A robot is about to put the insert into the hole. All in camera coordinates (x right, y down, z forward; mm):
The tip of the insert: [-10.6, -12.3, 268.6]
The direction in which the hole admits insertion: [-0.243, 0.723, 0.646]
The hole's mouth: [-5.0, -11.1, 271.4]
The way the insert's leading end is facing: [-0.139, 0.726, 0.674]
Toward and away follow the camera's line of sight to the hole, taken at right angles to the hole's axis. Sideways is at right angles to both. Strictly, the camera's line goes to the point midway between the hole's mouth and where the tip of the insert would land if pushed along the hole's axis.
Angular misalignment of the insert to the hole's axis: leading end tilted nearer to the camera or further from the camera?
further

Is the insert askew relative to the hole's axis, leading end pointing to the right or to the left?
right

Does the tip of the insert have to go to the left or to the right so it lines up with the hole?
right

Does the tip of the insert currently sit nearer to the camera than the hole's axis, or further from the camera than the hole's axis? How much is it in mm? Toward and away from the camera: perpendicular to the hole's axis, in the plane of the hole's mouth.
nearer, 2.3 mm
